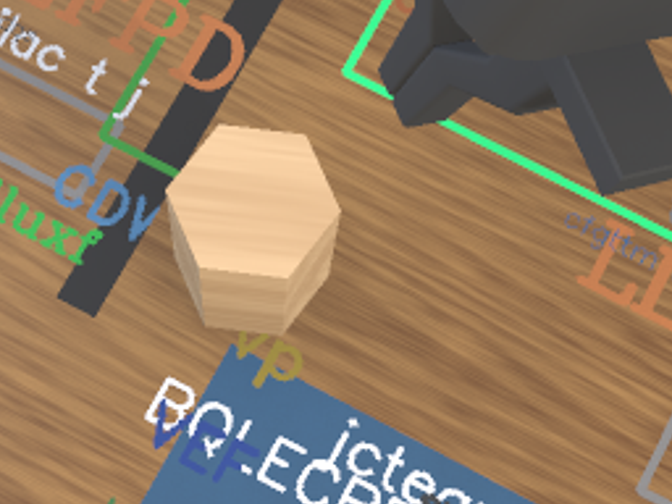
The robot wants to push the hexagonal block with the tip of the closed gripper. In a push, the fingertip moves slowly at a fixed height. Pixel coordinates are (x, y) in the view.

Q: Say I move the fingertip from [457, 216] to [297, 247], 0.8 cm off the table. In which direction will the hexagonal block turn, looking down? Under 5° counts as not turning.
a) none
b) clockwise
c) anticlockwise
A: a
